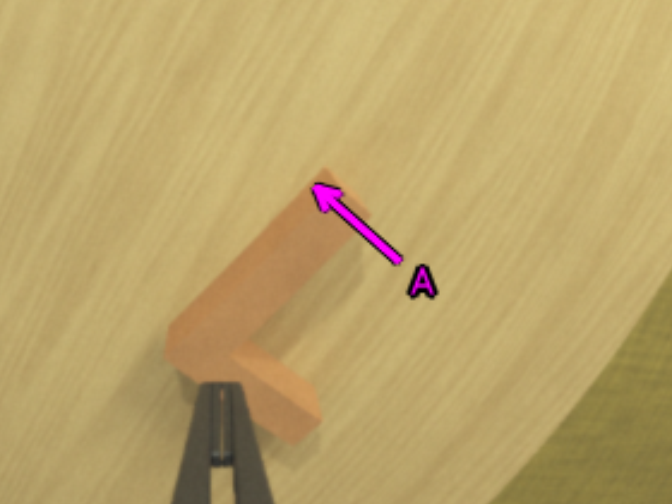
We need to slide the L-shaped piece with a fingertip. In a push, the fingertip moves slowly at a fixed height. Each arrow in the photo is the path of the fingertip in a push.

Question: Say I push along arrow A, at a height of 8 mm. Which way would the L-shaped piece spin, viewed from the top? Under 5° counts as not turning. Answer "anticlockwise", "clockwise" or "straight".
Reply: anticlockwise
